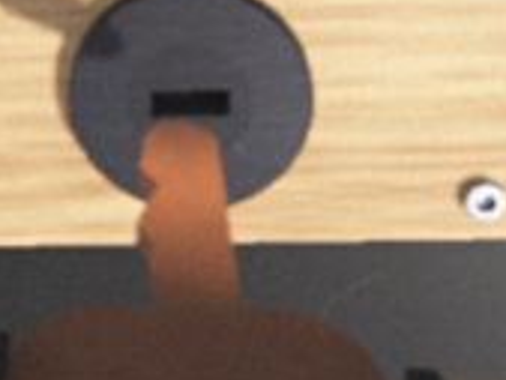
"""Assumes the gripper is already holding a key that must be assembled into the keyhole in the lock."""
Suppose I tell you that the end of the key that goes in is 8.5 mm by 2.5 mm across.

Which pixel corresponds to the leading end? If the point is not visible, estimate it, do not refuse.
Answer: x=172, y=131
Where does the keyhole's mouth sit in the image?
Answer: x=190, y=103
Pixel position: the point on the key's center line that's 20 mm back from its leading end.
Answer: x=182, y=247
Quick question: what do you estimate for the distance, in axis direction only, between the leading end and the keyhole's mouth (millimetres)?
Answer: 10.8
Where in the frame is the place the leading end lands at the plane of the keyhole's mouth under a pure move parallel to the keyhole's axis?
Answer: x=173, y=89
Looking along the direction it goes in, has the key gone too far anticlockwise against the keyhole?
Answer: No
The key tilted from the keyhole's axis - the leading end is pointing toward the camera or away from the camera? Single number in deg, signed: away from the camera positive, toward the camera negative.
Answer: -3.5
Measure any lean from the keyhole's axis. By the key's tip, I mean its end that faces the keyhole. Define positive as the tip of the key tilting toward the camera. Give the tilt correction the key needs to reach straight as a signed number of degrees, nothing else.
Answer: -3.5
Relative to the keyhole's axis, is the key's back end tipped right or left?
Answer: right
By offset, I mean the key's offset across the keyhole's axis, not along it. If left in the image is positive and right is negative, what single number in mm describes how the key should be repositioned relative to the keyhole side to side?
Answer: -1.9 mm
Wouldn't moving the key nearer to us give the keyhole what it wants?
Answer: No
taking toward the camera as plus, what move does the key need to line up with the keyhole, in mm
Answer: -1.8 mm
